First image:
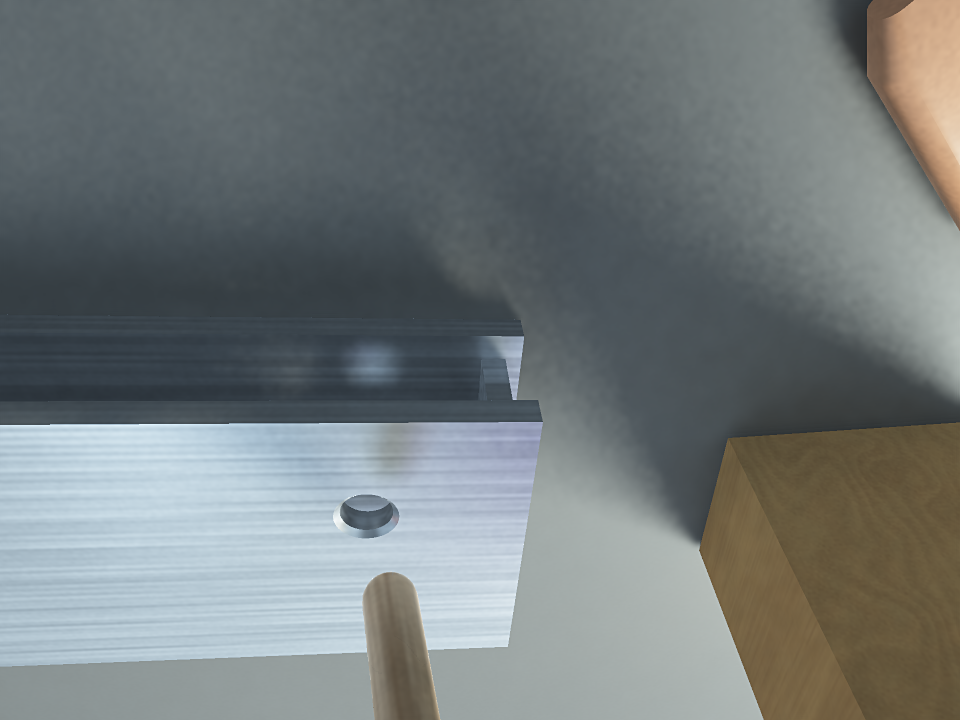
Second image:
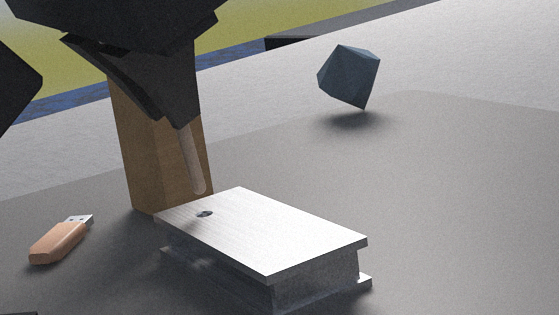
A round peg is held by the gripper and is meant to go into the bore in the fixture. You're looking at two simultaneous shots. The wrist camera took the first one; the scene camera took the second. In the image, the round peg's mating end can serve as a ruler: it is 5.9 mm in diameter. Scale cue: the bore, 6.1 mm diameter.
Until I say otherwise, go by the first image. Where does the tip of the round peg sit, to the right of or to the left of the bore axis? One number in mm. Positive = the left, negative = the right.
-2.5

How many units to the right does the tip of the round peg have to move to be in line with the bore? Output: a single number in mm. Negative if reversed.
-2.5

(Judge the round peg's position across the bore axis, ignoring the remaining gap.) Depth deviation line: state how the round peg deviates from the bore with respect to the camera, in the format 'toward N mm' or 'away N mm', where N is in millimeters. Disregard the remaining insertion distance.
away 1.1 mm

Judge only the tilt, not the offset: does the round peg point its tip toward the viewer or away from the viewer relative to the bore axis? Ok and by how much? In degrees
away, 3 deg

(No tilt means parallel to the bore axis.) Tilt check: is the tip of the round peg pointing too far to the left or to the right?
left

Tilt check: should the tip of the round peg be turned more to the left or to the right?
right
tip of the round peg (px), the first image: x=387, y=579
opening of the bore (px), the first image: x=366, y=516
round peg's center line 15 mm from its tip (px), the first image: x=405, y=704
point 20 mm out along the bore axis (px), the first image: x=359, y=677
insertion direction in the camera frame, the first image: [-0.09, -0.62, 0.78]
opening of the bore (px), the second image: x=203, y=214
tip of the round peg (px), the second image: x=200, y=193
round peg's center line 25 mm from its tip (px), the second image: x=184, y=135
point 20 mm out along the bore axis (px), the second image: x=196, y=167
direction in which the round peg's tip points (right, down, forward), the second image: [0.25, 0.95, 0.20]
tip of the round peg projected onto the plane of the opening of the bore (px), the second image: x=203, y=211
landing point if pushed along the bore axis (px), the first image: x=387, y=523
